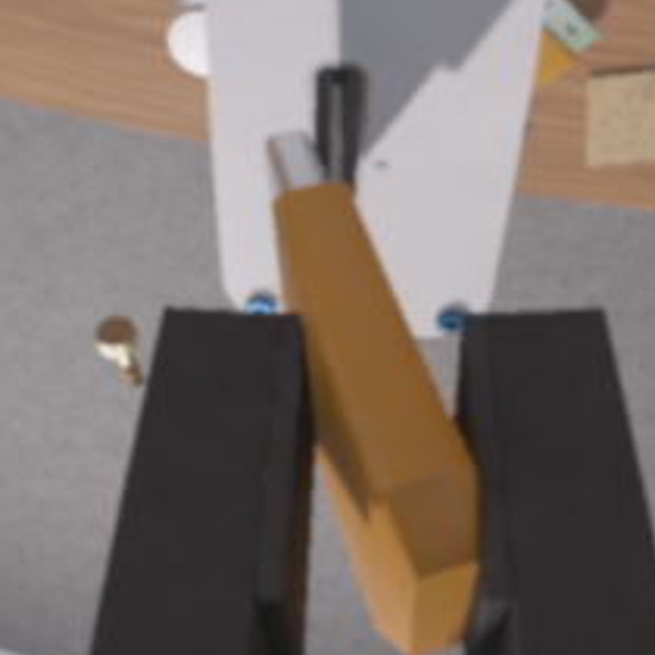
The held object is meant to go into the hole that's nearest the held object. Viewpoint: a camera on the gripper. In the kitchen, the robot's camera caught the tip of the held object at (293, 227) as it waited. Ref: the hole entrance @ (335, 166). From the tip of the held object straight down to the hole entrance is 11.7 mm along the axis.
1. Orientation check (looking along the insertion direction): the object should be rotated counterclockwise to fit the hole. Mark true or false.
False
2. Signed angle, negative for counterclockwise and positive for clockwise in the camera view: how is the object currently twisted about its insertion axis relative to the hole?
-3.0°
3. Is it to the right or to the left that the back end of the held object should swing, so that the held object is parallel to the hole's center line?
Left
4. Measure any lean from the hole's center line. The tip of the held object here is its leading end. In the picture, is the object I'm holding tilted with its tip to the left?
Yes
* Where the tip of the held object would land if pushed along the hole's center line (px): (302, 164)
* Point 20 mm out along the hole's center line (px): (323, 280)
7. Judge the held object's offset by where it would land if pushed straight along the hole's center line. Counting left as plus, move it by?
-4.3 mm
